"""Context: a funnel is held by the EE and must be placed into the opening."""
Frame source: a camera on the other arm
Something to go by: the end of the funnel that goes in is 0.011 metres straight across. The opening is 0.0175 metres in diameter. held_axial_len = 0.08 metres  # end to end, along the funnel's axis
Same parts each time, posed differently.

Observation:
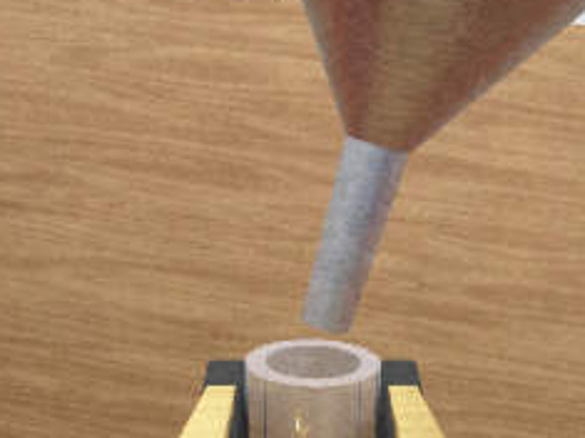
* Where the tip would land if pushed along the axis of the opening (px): [323, 371]

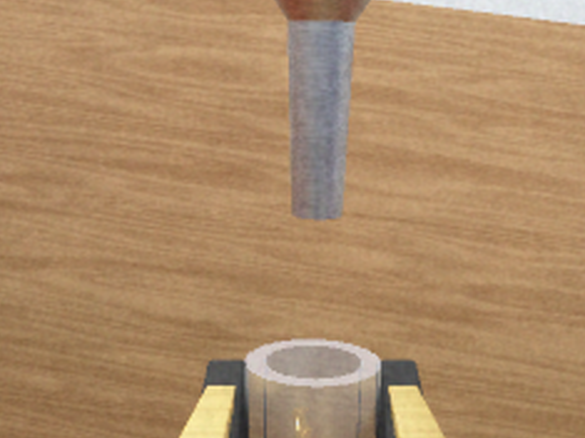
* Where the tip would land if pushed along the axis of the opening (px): [313, 361]

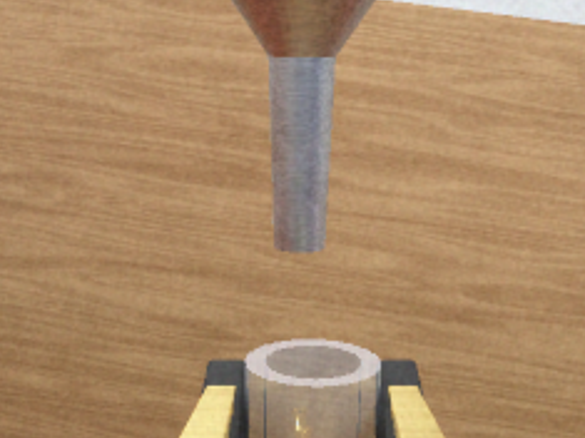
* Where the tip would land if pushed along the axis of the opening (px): [297, 362]

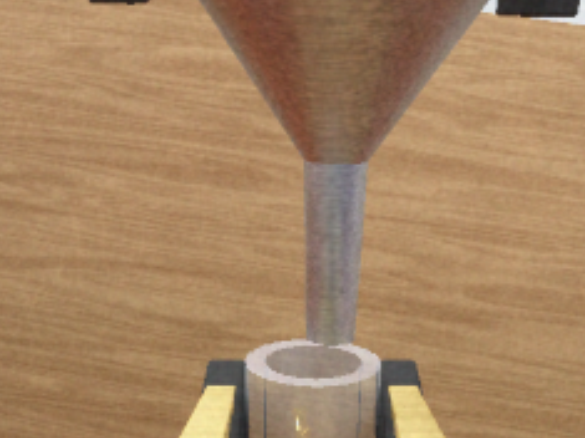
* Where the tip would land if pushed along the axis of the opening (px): [329, 360]

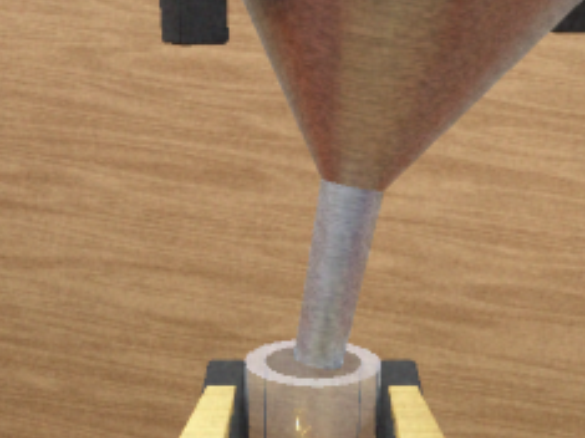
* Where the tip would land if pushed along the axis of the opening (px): [317, 365]

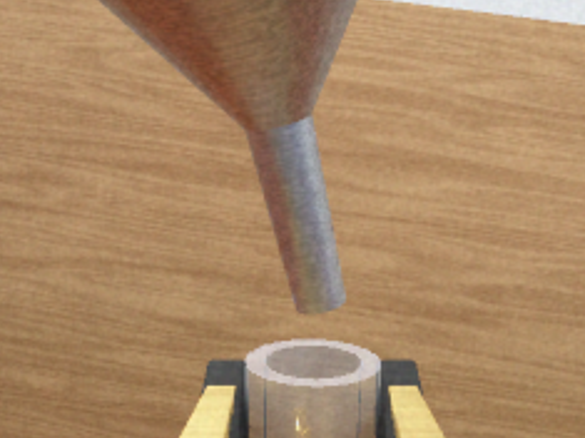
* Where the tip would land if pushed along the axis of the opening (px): [319, 372]

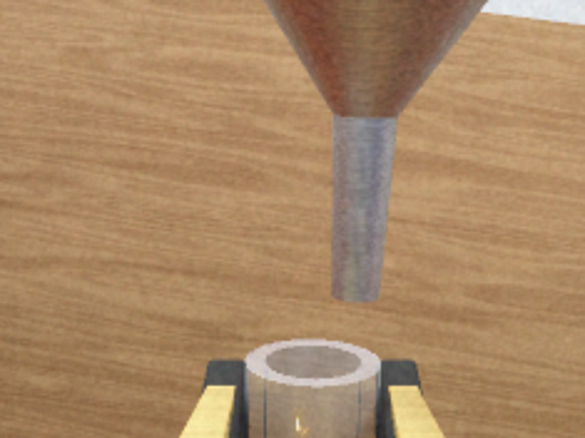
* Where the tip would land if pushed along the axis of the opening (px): [352, 357]

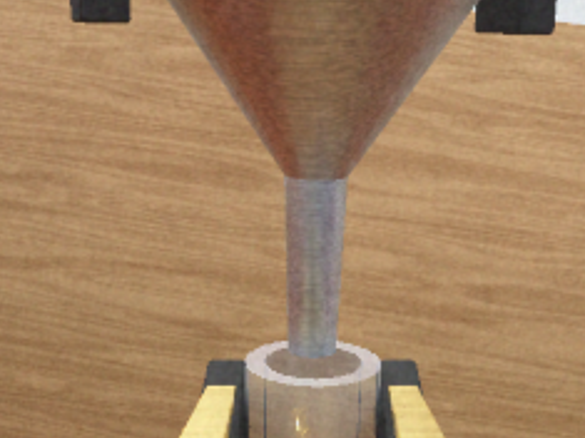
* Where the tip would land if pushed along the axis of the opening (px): [311, 356]
